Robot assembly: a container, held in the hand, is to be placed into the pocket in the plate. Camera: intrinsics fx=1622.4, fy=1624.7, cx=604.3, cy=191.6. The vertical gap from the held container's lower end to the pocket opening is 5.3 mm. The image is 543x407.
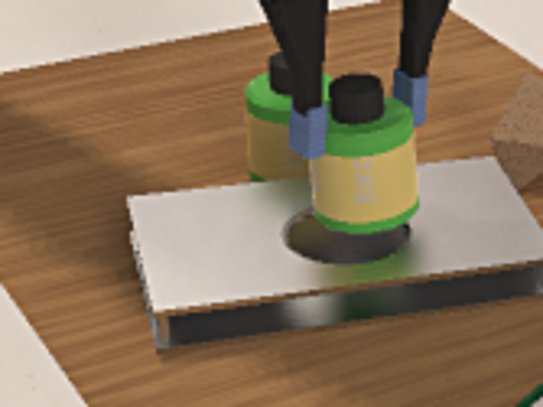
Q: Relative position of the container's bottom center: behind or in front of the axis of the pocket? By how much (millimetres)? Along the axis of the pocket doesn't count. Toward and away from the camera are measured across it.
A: Hard to tell from this view: probably between 4.0 mm behind and 15.0 mm behind. I'd look again from closer, or from another side.
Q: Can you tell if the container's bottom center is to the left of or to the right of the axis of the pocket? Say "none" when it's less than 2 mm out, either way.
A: right
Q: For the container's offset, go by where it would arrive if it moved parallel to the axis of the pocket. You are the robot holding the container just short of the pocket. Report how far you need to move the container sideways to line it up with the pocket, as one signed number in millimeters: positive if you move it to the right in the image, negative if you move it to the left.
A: -8.0 mm
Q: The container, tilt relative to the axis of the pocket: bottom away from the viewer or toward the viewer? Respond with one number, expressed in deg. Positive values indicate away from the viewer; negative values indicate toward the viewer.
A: -1
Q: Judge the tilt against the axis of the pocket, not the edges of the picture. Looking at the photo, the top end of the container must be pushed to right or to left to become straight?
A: right
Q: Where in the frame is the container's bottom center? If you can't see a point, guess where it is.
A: [367, 211]
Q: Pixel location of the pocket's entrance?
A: [346, 232]
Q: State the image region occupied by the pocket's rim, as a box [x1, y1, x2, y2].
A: [286, 203, 405, 261]
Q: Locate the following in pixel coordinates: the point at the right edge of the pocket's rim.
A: [405, 231]
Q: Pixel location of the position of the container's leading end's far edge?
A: [367, 190]
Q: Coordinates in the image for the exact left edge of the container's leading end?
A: [320, 215]
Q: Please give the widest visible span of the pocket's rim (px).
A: 118
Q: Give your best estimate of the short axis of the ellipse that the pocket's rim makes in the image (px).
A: 58
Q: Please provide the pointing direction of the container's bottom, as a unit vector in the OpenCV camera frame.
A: [0.02, 0.89, 0.46]
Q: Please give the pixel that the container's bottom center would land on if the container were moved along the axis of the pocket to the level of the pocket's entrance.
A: [367, 223]
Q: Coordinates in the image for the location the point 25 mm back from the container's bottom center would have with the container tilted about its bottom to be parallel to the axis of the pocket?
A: [367, 153]
